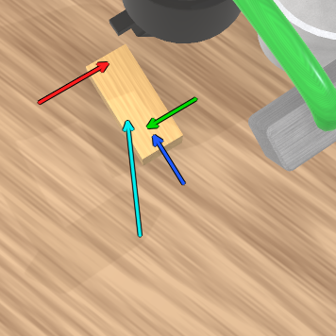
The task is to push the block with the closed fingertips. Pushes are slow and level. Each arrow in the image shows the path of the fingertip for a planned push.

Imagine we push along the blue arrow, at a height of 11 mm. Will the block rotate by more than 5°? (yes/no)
no
